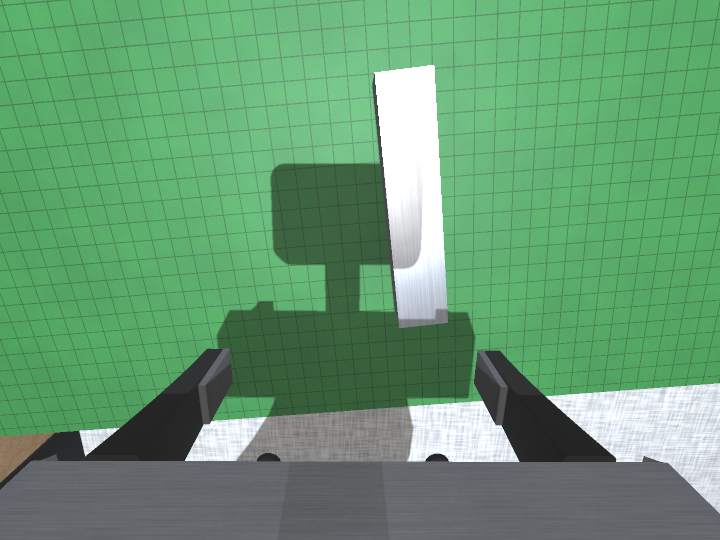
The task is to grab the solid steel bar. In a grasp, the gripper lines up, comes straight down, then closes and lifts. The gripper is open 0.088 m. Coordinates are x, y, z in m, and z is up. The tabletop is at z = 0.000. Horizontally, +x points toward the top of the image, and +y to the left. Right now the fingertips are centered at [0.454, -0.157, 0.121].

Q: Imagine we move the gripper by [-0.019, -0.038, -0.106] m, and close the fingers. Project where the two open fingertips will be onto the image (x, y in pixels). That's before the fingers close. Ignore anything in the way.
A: [345, 302] and [480, 303]

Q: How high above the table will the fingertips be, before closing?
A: 0.016 m

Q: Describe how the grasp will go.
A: It swings in the fingers, since they grip too far from its center of mass.

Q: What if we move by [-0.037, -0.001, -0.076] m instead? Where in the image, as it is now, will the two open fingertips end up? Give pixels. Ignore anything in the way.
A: [280, 351] and [430, 352]

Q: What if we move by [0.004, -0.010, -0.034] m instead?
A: [277, 315] and [475, 316]

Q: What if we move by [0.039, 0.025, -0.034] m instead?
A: [188, 240] and [399, 242]

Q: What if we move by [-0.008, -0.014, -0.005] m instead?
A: [276, 376] and [506, 377]
